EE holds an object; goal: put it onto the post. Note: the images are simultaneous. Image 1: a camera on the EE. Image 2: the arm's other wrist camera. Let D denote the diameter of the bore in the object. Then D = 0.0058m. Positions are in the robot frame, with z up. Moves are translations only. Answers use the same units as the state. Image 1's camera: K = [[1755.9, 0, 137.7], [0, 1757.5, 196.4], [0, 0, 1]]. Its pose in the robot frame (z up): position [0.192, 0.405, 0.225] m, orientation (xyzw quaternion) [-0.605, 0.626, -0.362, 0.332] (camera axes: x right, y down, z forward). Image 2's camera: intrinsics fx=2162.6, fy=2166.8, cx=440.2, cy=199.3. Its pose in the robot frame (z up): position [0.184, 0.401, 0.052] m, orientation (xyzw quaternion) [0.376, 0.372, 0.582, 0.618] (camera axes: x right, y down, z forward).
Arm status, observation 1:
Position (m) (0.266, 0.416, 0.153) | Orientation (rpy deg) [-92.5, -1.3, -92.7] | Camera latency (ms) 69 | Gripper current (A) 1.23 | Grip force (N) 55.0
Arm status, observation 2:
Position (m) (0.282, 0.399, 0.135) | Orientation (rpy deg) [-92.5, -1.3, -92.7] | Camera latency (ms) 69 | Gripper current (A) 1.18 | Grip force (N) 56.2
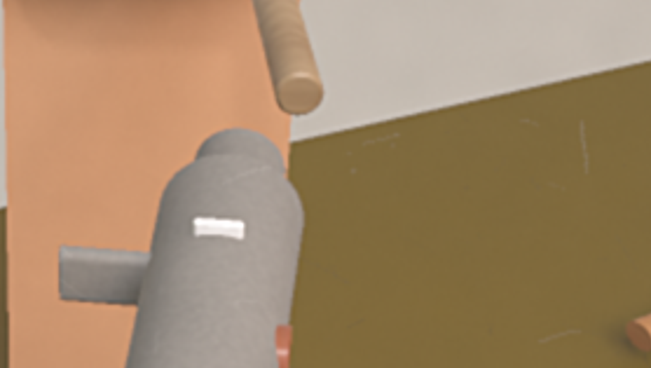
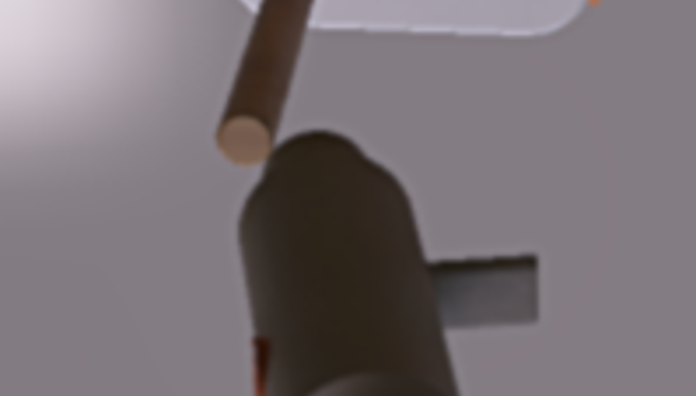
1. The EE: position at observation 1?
(0.266, 0.416, 0.153)
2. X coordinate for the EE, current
0.282 m
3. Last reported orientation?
[-92.5, -1.3, -92.7]
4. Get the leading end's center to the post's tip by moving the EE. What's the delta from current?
(0.012, -0.008, 0.002)
